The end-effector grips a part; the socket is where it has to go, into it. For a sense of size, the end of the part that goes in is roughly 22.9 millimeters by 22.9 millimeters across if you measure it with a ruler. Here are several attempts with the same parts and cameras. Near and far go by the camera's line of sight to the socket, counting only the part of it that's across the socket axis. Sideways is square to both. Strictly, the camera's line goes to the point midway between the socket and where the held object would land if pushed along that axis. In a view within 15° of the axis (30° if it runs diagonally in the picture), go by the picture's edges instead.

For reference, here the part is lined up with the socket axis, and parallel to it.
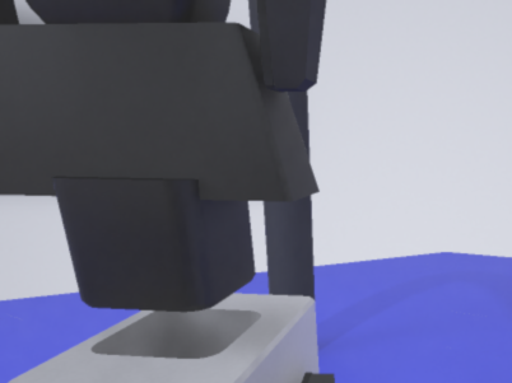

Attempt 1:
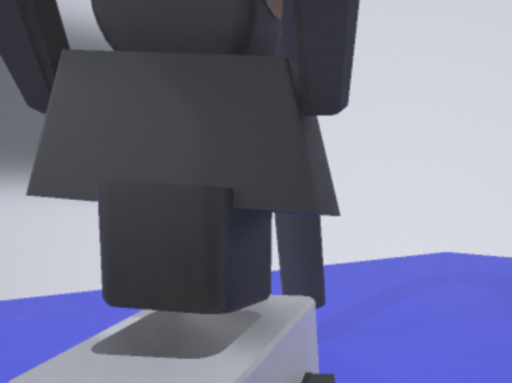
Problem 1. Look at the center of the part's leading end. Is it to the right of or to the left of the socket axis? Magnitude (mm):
2.6 mm right
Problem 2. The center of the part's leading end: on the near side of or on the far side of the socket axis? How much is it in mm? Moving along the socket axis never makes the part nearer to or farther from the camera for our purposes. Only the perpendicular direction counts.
0.1 mm to the far side
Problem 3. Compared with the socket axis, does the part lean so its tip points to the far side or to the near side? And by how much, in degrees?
7.8 degrees to the near side
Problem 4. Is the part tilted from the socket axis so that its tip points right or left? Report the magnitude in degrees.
7.1 degrees left

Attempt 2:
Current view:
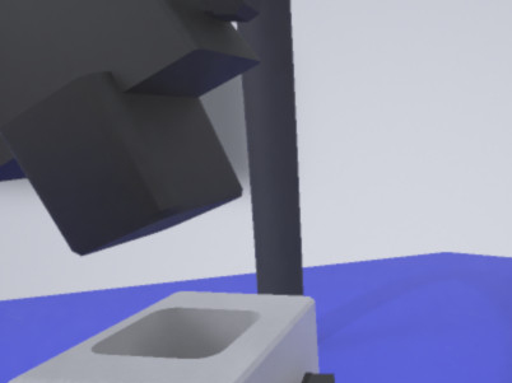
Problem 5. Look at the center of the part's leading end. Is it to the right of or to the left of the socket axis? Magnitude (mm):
0.0 mm
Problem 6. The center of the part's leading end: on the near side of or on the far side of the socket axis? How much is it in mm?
0.0 mm
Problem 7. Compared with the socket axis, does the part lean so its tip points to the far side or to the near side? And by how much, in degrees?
12.4 degrees to the near side
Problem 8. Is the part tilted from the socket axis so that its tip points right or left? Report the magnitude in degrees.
18.2 degrees right

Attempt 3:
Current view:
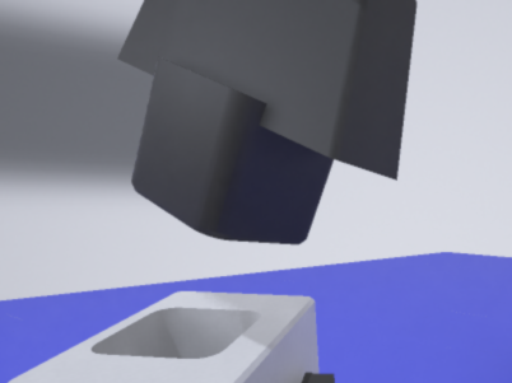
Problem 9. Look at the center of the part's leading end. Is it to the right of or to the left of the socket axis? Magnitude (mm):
9.0 mm right
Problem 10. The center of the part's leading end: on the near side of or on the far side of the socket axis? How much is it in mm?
4.3 mm to the near side
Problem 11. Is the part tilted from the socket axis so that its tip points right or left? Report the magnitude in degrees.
20.2 degrees left

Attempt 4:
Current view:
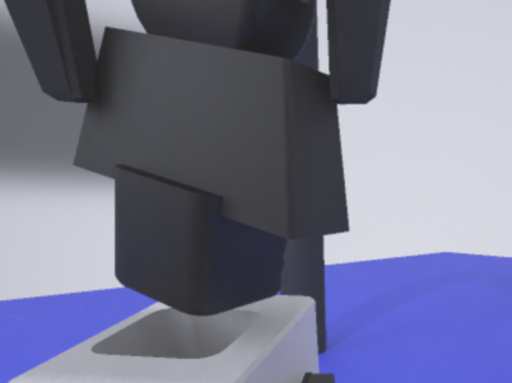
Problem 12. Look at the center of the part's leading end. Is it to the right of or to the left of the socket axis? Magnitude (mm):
4.4 mm right
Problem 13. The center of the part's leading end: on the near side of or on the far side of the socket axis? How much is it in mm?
2.9 mm to the far side
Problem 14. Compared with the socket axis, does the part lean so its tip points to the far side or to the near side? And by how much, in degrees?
5.6 degrees to the far side
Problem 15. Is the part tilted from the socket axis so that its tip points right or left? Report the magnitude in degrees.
10.0 degrees left
